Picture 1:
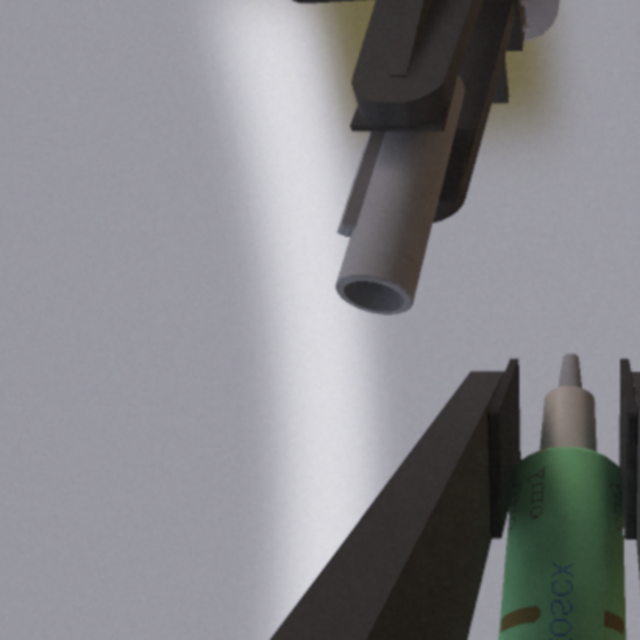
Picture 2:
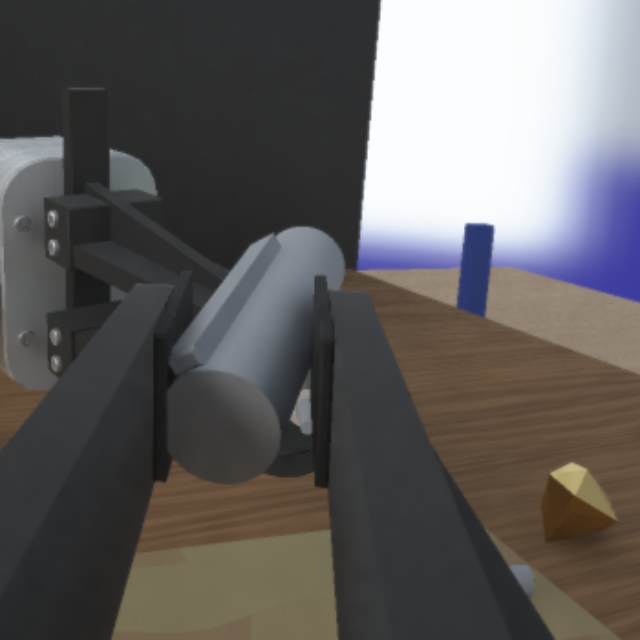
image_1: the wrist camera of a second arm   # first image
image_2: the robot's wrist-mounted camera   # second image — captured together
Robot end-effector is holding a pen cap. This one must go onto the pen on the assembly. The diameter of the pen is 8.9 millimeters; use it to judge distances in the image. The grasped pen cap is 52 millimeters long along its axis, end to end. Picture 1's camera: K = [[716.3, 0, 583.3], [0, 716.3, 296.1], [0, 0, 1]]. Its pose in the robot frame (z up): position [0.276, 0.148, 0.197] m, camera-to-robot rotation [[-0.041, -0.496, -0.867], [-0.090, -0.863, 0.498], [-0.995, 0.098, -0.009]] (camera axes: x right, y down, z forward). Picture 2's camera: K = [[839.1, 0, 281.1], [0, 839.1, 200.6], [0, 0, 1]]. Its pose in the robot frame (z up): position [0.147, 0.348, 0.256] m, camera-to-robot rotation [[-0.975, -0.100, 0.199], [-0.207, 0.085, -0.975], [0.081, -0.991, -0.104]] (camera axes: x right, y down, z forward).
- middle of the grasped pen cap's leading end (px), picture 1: (374, 296)
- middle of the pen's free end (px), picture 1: (571, 358)
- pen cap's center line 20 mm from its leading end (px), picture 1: (399, 205)
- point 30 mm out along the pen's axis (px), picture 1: (574, 232)
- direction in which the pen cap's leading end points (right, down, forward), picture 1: [-0.09, 0.86, -0.51]
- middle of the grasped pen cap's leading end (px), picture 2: (304, 265)
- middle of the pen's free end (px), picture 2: (307, 427)
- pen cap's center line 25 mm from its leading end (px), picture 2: (272, 325)
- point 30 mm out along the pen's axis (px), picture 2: (311, 518)
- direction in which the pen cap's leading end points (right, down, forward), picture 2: [0.20, -0.26, 0.94]
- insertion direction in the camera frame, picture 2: [0.01, -0.19, 0.98]
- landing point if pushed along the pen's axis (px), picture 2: (303, 247)
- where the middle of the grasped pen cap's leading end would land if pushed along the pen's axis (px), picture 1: (359, 349)
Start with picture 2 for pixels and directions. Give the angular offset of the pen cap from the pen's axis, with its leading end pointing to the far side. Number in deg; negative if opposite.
-4
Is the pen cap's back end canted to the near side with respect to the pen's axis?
no
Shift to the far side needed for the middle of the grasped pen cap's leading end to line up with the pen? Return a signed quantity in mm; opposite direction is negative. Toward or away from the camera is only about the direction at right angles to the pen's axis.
35
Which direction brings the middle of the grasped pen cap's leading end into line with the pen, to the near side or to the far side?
far side
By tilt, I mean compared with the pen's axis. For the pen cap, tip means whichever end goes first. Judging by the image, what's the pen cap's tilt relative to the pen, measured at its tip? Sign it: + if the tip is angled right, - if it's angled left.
11°
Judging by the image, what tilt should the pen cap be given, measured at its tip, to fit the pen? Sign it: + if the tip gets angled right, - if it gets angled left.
-11°
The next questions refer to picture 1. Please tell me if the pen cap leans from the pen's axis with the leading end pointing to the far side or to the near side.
far side
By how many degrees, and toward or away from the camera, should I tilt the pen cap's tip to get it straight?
12 degrees, toward the camera.
